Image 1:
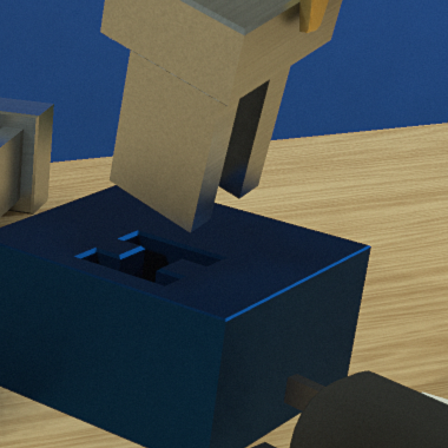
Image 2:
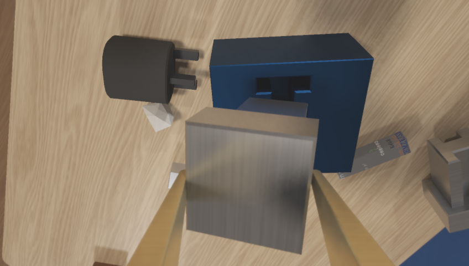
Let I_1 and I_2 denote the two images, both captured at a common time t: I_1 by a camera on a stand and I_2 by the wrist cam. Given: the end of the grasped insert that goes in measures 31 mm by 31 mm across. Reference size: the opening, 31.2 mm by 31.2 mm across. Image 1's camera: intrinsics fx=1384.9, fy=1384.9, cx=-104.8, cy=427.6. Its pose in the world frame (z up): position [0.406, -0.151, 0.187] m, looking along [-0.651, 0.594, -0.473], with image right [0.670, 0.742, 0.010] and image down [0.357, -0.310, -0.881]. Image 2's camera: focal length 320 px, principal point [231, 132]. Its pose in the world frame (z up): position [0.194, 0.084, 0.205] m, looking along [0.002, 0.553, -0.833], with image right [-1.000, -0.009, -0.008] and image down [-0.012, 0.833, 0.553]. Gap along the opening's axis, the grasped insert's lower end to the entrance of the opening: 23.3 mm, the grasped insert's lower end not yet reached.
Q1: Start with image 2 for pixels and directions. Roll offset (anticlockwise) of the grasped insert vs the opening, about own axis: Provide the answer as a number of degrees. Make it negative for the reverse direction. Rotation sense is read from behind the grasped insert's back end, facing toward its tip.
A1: -3.0

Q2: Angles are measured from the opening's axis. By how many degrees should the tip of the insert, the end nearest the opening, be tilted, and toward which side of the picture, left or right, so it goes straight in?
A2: 11.1° to the left

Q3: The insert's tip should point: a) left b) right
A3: a

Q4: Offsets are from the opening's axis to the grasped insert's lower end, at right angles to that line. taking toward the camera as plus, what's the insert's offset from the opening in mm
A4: -1 mm

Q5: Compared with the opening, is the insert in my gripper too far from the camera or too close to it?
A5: It's too far from the camera.

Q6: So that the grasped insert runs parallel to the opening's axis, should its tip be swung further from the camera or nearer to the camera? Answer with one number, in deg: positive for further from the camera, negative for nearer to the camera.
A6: -18.6

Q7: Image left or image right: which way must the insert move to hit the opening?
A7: Image right

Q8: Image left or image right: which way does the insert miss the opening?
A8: Image left

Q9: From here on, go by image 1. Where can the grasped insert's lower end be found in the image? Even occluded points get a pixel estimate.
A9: [183, 186]

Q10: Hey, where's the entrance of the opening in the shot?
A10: [150, 256]

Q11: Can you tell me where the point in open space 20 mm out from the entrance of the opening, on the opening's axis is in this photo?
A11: [157, 193]

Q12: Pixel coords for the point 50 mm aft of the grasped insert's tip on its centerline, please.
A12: [214, 41]

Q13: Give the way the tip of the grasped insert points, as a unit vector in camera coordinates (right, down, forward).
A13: [-0.01, 0.65, 0.76]

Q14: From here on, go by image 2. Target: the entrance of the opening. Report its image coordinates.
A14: [283, 101]

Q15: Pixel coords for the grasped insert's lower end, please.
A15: [276, 127]

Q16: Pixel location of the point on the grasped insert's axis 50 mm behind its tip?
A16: [257, 163]

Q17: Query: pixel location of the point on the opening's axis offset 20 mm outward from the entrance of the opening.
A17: [287, 119]

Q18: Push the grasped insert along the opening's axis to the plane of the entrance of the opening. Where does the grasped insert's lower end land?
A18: [271, 106]

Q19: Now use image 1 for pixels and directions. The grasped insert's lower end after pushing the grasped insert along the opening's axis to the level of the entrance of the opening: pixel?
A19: [174, 260]
